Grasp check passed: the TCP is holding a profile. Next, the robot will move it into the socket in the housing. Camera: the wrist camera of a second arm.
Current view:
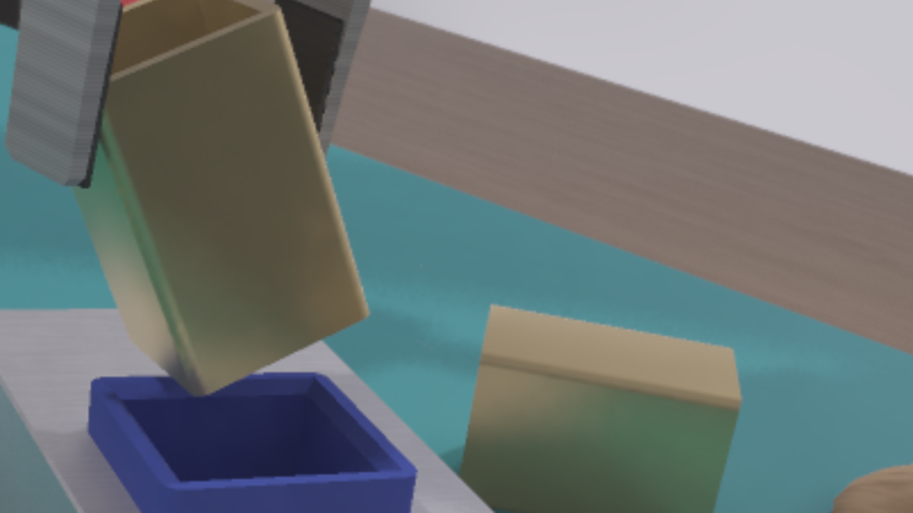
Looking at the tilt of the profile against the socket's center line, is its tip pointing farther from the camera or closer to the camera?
Farther
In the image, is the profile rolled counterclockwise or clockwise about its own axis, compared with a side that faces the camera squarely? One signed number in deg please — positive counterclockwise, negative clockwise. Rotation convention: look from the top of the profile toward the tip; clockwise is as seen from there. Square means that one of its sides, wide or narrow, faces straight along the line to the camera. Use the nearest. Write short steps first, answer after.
Across its tip, its midline runs from [159, 366] to [330, 286]
Square to the camera, that would run from [153, 356] to [339, 295]
So it's rolled about 16° counterclockwise
So: 16
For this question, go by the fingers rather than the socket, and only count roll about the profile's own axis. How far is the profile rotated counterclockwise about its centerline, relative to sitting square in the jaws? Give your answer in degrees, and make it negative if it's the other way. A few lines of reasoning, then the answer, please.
Across its tip, its midline runs from [159, 366] to [330, 286]
Square in the fingers, that would run from [184, 376] to [305, 278]
So it's rolled about 26° clockwise
So: -26
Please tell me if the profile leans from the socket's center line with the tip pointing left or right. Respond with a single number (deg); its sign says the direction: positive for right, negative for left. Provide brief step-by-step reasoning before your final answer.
Tip at [246, 325]
30 mm back along its center line: [185, 143]
If it were straight, that would be at [268, 132]
The difference has a component of 81.3 px left
At about 6.98 px/mm, that's 81.3 / 6.98 = 11.6 mm
Its top leans asin(11.6 / 30) = 23° that way, so its tip points right
So: 23
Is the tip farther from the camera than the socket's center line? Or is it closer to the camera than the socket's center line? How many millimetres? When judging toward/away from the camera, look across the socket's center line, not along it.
Farther, 14.0 mm
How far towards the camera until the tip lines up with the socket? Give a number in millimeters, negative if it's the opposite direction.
14.0
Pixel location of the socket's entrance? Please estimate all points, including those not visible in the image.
[251, 425]
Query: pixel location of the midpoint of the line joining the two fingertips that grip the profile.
[171, 169]
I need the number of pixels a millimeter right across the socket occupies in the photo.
6.7
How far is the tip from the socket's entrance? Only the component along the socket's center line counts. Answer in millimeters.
10.4 mm
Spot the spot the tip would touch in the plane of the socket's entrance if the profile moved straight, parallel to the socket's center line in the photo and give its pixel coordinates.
[239, 388]
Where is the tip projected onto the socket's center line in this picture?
[258, 361]
